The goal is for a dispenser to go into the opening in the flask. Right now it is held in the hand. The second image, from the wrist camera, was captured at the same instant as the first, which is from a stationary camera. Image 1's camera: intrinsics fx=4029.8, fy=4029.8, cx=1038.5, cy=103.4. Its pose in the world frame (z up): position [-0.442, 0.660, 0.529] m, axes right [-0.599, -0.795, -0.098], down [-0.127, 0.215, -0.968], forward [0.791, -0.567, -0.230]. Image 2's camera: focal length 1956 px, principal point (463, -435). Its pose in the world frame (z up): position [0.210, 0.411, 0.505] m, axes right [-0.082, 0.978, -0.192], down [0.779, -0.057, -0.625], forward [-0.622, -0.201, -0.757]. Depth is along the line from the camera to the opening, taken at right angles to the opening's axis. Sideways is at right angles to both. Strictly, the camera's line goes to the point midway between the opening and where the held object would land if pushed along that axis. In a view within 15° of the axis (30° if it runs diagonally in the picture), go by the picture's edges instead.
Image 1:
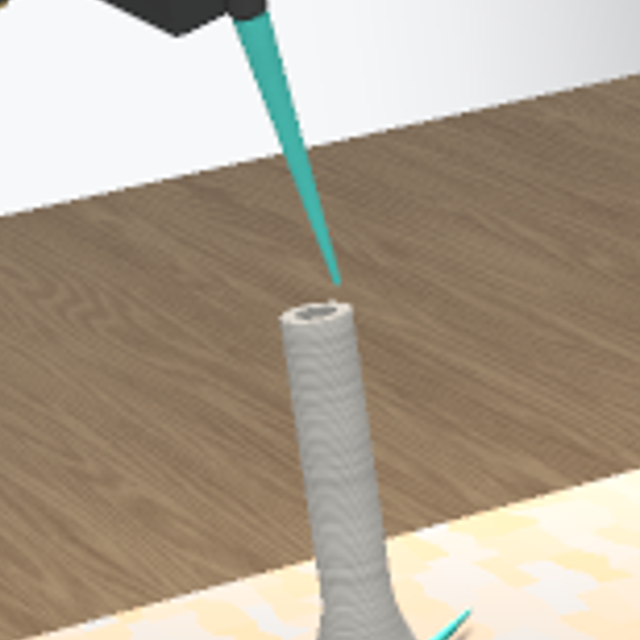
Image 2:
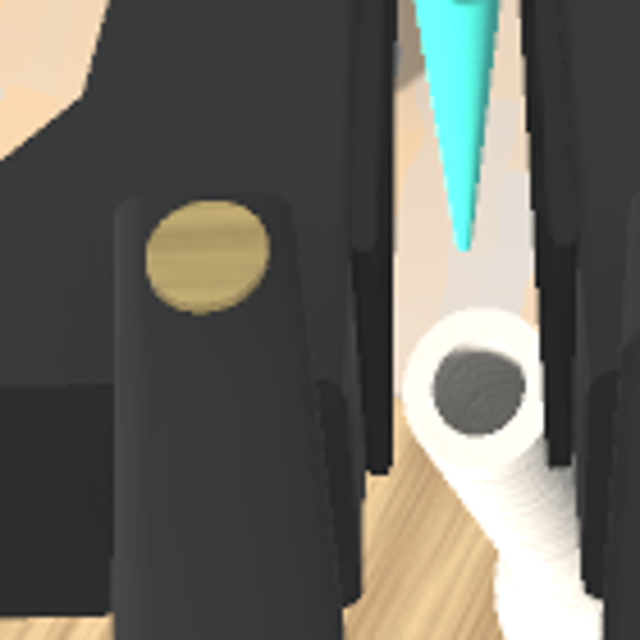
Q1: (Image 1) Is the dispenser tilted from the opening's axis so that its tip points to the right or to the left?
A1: Right

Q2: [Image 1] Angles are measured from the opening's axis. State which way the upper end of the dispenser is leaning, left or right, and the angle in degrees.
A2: Left, 9 degrees

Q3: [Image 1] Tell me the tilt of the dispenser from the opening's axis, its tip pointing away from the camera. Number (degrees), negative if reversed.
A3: 5

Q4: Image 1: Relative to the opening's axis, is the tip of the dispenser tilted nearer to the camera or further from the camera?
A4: Further

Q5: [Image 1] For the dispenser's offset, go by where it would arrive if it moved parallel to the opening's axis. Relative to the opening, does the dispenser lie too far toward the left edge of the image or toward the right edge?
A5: It lies too far toward the right edge.

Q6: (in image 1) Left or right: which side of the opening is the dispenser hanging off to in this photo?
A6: right

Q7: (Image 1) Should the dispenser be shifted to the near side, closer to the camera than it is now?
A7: No

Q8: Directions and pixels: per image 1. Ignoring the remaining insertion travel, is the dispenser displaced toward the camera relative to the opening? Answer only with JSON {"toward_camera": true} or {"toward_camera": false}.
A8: {"toward_camera": true}
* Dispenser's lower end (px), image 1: (338, 283)
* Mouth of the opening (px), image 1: (315, 312)
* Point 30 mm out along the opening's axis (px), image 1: (290, 141)
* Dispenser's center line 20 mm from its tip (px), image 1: (302, 175)
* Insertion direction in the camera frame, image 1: [0.10, 0.97, 0.23]
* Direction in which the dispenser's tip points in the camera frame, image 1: [0.23, 0.91, 0.34]
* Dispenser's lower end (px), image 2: (463, 243)
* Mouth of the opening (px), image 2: (478, 386)
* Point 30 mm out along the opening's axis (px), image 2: (394, 247)
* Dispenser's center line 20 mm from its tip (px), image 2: (461, 138)
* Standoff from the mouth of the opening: 6.5 mm
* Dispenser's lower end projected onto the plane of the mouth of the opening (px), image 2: (479, 272)
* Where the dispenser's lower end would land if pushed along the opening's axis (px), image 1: (343, 320)

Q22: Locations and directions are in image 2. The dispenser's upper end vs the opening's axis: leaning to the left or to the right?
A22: Right
